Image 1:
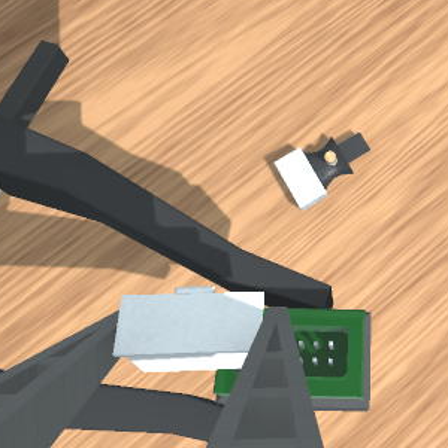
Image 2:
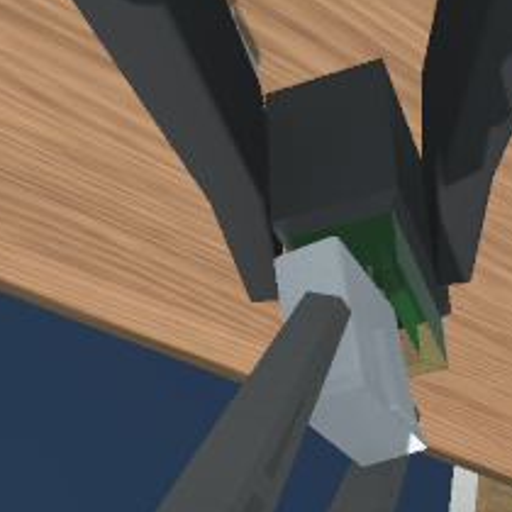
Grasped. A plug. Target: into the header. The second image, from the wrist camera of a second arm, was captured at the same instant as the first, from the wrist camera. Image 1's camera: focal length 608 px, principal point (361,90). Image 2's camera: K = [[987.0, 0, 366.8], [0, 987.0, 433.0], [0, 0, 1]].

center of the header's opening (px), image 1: (291,350)
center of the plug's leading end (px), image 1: (202,345)
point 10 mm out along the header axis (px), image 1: (286,343)
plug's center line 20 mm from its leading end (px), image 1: (191,323)
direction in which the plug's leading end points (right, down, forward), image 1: [-0.13, 0.53, 0.84]
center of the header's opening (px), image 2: (373,333)
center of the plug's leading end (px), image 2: (337,284)
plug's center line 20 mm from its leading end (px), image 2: (362,425)
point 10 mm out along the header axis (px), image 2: (379,393)
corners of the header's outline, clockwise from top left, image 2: (317,299), (381,283), (423,363), (366,377)
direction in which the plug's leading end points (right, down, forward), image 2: [-0.17, -0.90, 0.39]
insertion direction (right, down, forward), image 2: [-0.08, -0.87, 0.48]
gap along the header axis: 2.9 mm
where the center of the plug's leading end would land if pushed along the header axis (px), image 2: (335,266)
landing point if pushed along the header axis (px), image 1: (205,347)

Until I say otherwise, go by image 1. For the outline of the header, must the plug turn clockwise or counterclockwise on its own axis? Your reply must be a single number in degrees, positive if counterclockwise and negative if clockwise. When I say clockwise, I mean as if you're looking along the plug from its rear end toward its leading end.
-4

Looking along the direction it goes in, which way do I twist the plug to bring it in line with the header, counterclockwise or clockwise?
Twist it 4° clockwise.

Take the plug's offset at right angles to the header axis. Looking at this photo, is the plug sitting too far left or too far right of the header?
It's sitting too far left.

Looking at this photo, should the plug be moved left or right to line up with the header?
It should be moved right.

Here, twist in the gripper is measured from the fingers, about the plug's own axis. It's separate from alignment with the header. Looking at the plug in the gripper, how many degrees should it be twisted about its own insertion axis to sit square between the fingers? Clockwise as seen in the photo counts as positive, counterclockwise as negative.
2°

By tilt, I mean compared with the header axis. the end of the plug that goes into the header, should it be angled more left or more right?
right

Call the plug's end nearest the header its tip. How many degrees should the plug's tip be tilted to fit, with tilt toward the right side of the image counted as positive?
7°

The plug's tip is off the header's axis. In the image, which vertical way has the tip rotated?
Down
